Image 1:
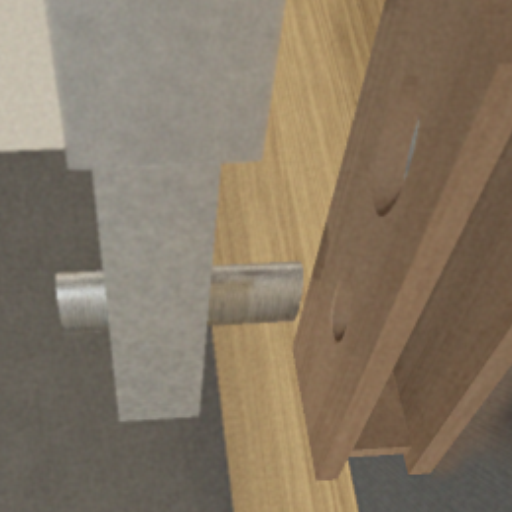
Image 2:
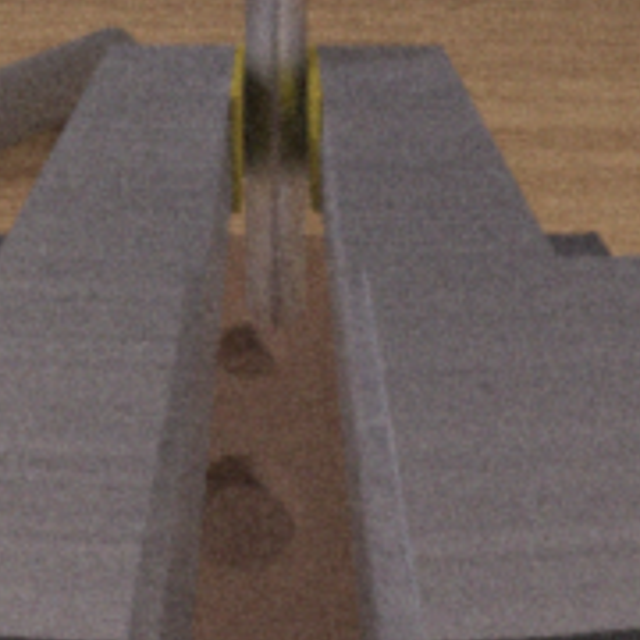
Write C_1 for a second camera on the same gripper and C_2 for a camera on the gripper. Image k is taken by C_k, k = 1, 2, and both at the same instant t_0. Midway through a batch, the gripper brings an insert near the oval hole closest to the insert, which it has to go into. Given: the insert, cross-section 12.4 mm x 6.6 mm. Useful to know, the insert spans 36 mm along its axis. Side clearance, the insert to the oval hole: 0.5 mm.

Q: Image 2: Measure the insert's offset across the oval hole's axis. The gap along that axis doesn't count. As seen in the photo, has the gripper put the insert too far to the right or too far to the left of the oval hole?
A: It has put it too far to the right.
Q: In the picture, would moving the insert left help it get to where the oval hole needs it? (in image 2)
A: Yes
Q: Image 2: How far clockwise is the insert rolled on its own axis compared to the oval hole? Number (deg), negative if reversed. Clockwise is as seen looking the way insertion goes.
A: 0
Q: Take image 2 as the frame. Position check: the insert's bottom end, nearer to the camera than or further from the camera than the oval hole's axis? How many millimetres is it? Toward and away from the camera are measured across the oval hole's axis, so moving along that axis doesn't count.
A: 1.2 mm nearer
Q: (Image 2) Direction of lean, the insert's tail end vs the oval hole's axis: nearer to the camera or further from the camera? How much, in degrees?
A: 0°
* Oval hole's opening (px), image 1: (339, 310)
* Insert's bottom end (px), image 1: (295, 292)
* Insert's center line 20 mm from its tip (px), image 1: (167, 299)
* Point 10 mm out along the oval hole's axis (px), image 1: (276, 314)
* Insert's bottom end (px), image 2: (276, 302)
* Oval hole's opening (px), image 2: (249, 348)
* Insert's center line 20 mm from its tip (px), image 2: (276, 133)
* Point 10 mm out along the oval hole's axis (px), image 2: (248, 270)
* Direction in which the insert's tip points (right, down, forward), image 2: [0.00, 0.97, 0.23]
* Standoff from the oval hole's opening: 6.6 mm
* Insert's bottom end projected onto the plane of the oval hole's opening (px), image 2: (276, 353)
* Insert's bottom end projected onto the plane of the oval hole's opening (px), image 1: (337, 289)
